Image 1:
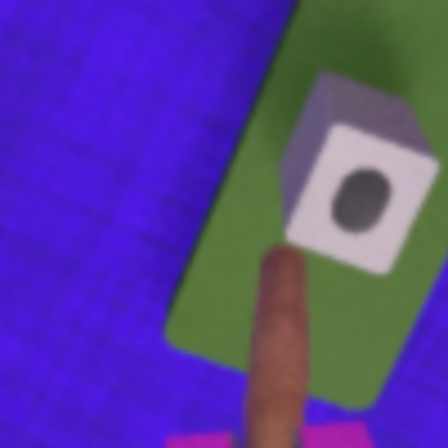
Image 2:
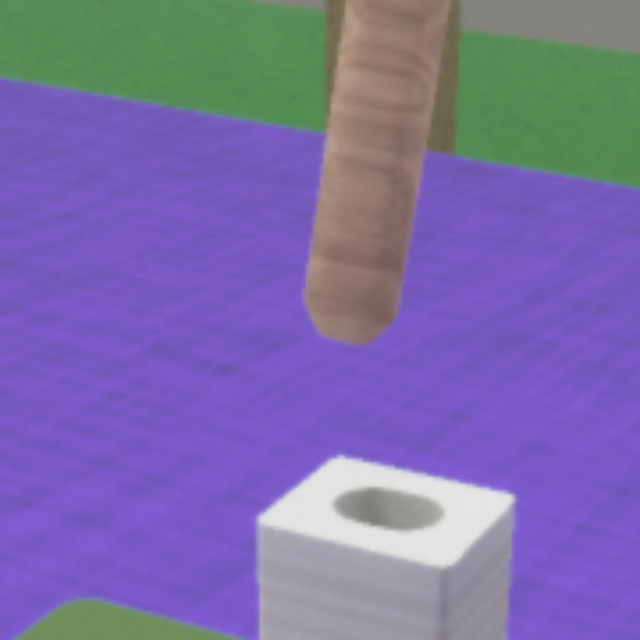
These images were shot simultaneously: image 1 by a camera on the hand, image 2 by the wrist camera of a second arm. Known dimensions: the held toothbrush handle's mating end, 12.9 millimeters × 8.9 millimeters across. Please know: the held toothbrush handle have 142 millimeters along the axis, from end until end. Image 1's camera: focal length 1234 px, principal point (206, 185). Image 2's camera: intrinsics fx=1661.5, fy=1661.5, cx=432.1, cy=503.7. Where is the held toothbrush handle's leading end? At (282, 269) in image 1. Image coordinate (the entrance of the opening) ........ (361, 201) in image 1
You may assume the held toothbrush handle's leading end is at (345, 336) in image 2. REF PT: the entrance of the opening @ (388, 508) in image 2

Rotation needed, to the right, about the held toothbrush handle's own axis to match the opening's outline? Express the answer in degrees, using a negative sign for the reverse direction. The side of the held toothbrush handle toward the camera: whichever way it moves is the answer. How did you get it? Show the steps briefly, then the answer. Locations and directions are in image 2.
Across its leading end, its midline runs from (318, 329) to (373, 342)
Matched to the opening, that would run from (320, 328) to (371, 343)
So it's rolled about 14° to the right
Answer: -14

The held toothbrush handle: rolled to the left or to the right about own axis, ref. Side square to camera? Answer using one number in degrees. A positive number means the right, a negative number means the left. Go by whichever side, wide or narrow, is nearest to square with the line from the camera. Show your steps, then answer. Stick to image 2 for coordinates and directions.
Across its leading end, its midline runs from (318, 329) to (373, 342)
Square to the camera, that would run from (317, 331) to (374, 340)
So it's rolled about 10° to the left
Answer: -10

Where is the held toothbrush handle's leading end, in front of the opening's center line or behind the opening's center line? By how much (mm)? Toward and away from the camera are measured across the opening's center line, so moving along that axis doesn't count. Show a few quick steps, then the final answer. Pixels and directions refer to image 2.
Image 2: leading end at (345, 336), opening at (388, 508)
Image 1: leading end at (282, 269), opening at (361, 201)
Let g be the gap along the axis, d the offset away from image 2's camera, and s the offset to the right in image 2
s ≈ -6.1 mm
In image 2 it looks 23.2 mm out along the axis: 0.9 g + 0.44 d + 0.01 s = 23.2
In image 1 it looks -18.0 mm across the axis (right is positive): -0.98 d + 0.2 s = -18.0
Solving: g = 17.5 mm, d = 17.1 mm
Answer: 17.1 mm behind

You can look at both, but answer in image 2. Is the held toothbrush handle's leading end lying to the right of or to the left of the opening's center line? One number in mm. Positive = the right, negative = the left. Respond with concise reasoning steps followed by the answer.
Leading end at (345, 336), opening at (388, 508)
Gap along the axis ≈ 17.5 mm
Pushed straight in, it lands at (344, 454)
Its miss has a component of 45.0 px to the left
Scale that way ≈ 7.41 px/mm
Offset = 45.0 / 7.41 = 6.1 mm
Answer: -6.1

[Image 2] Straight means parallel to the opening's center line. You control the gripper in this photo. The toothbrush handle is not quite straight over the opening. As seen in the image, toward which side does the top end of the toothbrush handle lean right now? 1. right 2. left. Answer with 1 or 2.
1

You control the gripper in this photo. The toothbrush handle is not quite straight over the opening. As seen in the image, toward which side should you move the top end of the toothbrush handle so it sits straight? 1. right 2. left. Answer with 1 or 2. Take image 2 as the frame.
2

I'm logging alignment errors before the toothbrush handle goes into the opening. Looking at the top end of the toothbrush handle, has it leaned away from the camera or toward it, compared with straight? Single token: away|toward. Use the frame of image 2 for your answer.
away

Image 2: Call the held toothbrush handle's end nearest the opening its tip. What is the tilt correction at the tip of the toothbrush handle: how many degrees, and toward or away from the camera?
3° away from the camera

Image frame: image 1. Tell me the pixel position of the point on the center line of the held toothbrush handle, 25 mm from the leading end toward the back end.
(280, 311)

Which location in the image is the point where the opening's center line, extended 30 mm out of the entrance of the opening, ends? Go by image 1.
(377, 261)

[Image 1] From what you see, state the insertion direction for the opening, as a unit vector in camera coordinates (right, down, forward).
[0.02, -0.36, 0.93]

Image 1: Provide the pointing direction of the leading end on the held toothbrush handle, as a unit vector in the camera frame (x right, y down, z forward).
[0.08, -0.23, 0.97]

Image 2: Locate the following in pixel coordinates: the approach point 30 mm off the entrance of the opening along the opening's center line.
(394, 289)

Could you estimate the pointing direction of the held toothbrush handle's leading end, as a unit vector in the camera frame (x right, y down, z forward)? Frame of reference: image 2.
[-0.17, 0.91, 0.39]

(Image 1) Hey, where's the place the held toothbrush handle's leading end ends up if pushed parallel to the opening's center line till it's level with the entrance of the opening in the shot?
(279, 234)
